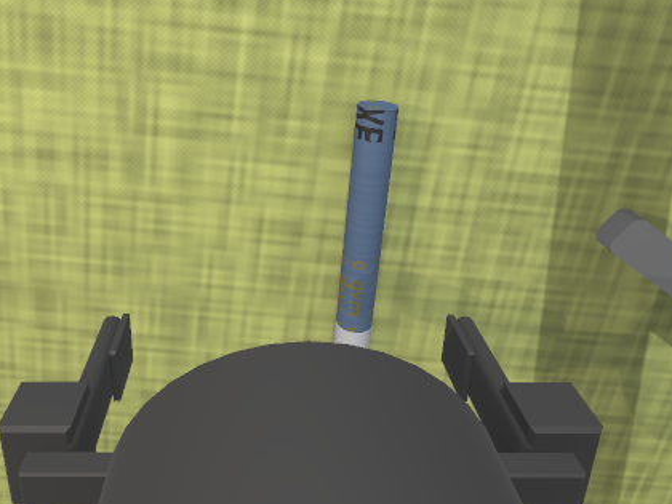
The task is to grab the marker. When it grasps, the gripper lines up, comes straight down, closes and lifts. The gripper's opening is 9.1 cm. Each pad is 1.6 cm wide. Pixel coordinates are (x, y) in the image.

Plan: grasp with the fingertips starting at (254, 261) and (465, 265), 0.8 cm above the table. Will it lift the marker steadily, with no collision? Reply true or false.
true
